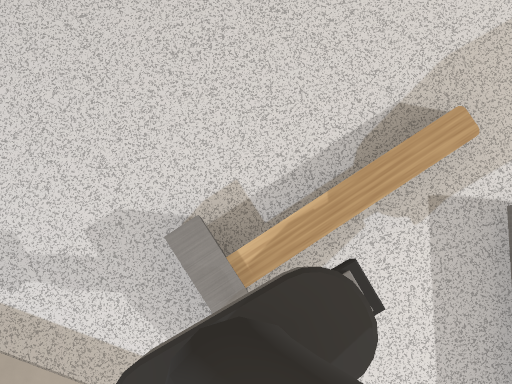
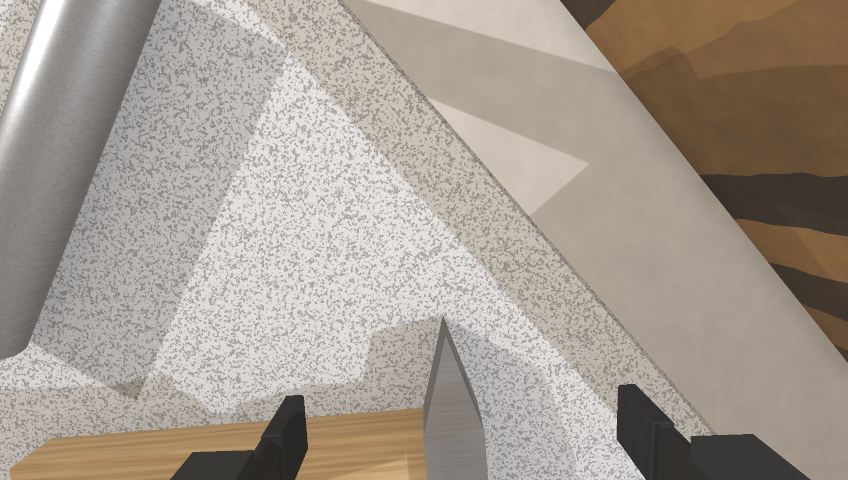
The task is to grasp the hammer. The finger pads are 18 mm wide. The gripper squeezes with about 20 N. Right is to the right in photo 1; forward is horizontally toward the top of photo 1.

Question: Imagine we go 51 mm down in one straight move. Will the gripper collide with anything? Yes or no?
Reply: No
